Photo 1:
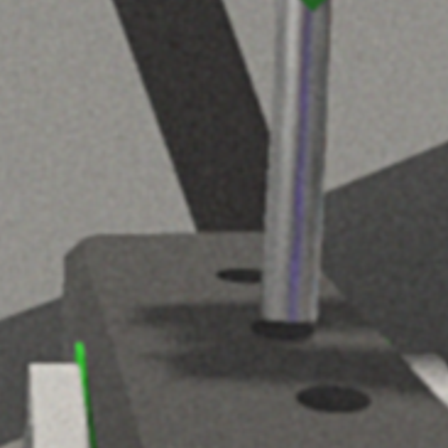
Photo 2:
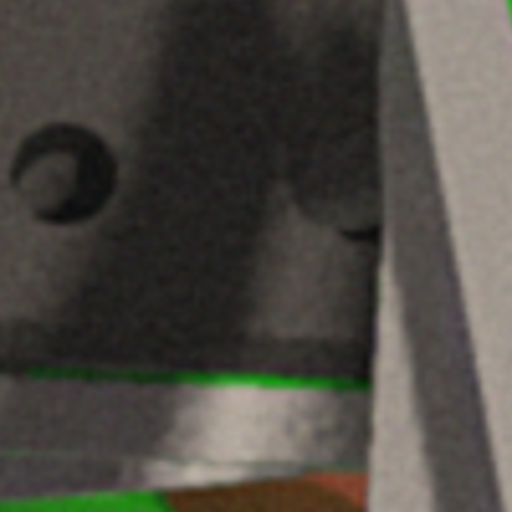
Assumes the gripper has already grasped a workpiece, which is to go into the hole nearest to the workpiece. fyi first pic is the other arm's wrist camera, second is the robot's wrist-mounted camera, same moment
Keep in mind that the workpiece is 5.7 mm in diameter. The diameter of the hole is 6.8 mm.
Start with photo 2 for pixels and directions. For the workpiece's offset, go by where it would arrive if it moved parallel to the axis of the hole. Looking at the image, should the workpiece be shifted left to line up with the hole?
No

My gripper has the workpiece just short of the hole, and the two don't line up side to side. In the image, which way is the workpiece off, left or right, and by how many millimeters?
Left, 2 mm

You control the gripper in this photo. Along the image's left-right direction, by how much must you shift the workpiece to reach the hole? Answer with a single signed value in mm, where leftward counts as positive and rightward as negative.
-2 mm

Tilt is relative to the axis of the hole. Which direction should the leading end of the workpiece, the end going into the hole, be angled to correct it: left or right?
right

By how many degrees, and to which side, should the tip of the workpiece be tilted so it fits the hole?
11.4° to the right

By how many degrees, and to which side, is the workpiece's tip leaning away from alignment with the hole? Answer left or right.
11.4 degrees, left
